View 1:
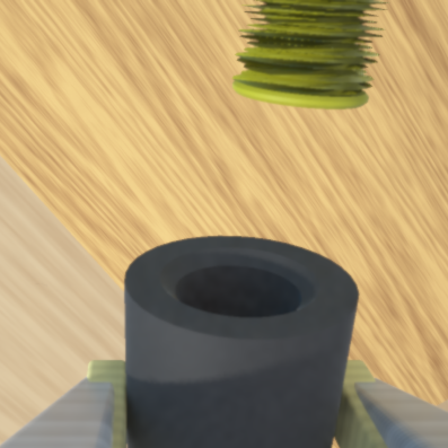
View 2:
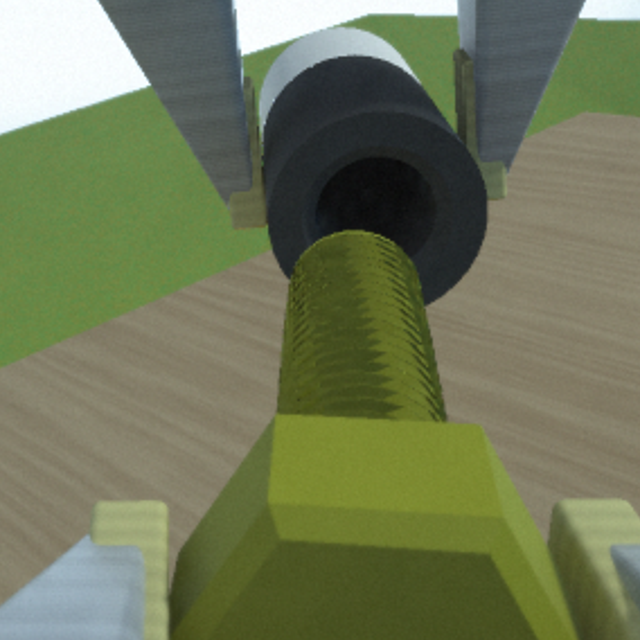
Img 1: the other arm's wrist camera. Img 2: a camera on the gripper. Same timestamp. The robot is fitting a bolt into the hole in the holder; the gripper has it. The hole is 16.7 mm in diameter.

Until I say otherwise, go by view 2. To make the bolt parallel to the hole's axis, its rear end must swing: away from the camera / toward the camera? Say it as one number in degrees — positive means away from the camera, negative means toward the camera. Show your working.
If it were straight, the bolt would be seen about 22° from end-on
It's seen about 21° from end-on
Its rear end leans 22 - 21 = 1° toward the camera, so its leading end points away from the camera
Answer: 1
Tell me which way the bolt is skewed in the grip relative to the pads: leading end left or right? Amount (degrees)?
Right, 7°
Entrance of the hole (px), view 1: (238, 278)
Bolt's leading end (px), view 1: (298, 96)
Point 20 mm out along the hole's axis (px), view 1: (250, 125)
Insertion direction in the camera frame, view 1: [0.01, 0.90, 0.43]
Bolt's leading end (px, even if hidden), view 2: (353, 290)
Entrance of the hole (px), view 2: (377, 218)
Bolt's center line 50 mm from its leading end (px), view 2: (364, 511)
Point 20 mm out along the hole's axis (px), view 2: (395, 269)
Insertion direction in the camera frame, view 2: [0.08, -0.38, 0.92]
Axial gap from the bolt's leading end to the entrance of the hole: 23.1 mm
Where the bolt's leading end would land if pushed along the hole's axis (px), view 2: (337, 229)
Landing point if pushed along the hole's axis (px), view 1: (278, 275)
